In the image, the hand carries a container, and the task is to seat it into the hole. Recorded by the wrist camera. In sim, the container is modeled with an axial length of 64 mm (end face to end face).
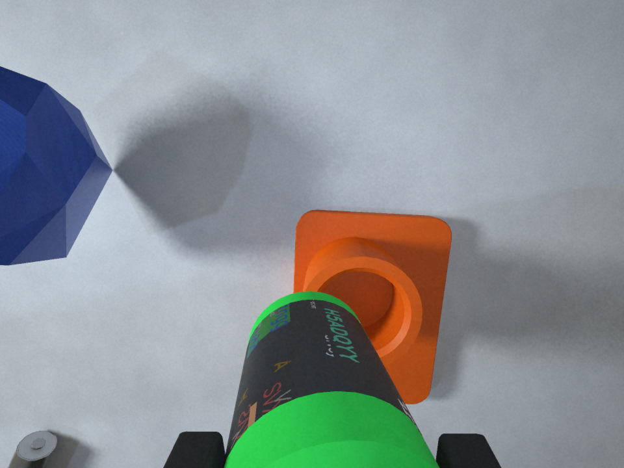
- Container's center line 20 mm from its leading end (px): (313, 389)
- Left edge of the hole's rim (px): (315, 319)
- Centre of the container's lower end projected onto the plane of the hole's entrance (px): (310, 304)
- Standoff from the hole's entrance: 26.4 mm
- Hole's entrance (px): (360, 315)
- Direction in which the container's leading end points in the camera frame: [-0.10, -0.19, 0.98]
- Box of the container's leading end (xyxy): [256, 295, 355, 386]
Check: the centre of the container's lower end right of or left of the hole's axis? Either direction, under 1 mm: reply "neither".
Left
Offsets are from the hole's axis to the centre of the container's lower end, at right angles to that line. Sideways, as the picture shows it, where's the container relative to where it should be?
Too far left
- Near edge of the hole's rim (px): (357, 273)
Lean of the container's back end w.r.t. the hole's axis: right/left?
Right
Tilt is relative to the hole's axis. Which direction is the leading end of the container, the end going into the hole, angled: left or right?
left
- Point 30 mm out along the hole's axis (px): (373, 364)
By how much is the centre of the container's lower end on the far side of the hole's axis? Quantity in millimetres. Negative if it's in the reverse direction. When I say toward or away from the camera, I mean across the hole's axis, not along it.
-6.0
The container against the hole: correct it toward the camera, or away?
away
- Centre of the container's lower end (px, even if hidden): (306, 342)
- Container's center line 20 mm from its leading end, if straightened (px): (301, 390)
